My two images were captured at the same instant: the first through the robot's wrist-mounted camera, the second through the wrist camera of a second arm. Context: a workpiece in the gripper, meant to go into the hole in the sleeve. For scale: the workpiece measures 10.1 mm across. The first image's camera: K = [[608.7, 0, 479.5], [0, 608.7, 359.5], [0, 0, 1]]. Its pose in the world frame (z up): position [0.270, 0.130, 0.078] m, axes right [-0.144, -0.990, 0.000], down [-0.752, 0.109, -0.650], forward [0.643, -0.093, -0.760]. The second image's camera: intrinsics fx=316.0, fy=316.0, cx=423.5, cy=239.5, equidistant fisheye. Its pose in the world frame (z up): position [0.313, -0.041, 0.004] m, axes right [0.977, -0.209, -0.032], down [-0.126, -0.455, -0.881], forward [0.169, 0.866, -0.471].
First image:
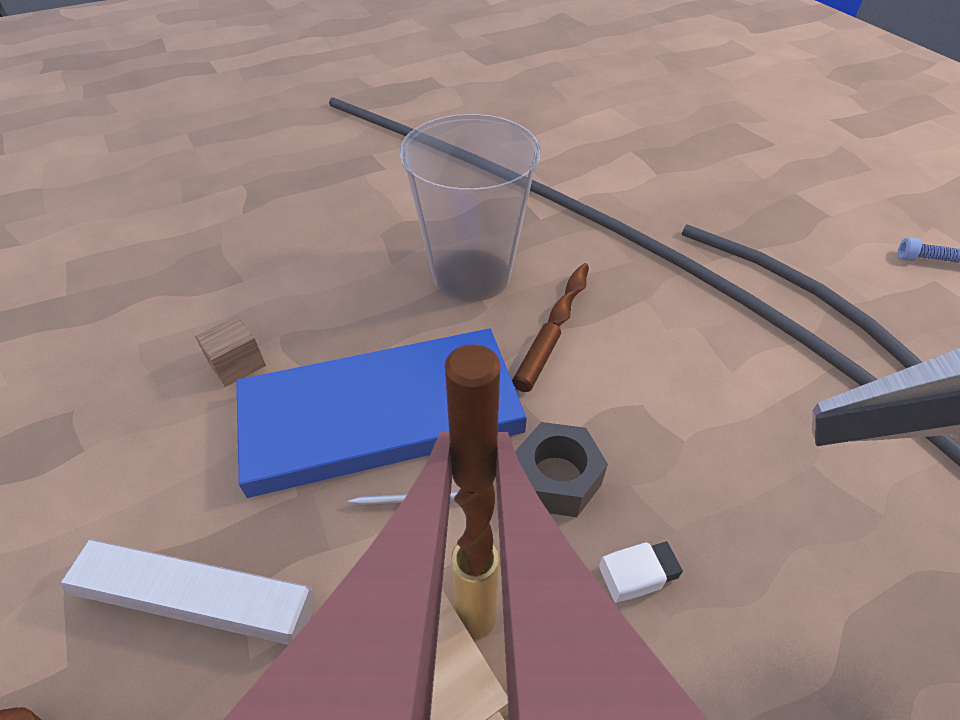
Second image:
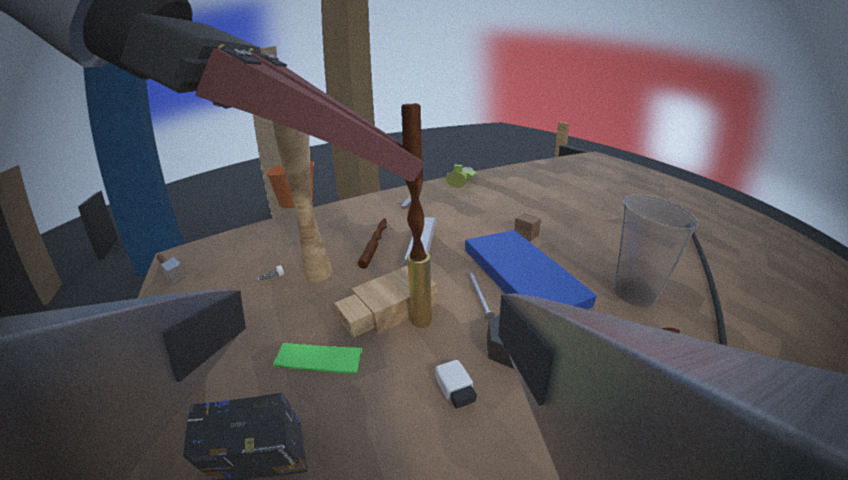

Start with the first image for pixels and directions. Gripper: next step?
Move the workpiece 1 mm away from the camera. Then slide it straight in.

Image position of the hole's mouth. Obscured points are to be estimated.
(475, 557)

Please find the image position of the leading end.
(475, 559)

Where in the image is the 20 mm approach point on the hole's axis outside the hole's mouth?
(474, 527)

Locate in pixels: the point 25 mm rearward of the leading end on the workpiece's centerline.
(474, 521)

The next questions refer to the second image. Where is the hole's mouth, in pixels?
(418, 256)

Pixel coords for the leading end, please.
(417, 256)

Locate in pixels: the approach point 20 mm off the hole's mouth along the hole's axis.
(417, 226)

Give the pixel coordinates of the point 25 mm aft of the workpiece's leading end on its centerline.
(415, 218)

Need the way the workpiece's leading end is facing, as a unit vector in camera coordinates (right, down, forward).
[0.03, 0.88, 0.47]

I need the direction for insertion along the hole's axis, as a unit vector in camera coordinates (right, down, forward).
[0.03, 0.88, 0.47]

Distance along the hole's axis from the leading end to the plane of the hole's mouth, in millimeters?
0 mm

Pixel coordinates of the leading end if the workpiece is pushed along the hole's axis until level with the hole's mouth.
(417, 256)

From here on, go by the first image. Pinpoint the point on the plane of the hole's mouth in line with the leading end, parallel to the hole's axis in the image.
(475, 560)

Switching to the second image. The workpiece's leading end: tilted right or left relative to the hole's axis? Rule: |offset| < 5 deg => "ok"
ok

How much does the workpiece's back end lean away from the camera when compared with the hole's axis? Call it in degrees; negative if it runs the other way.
0
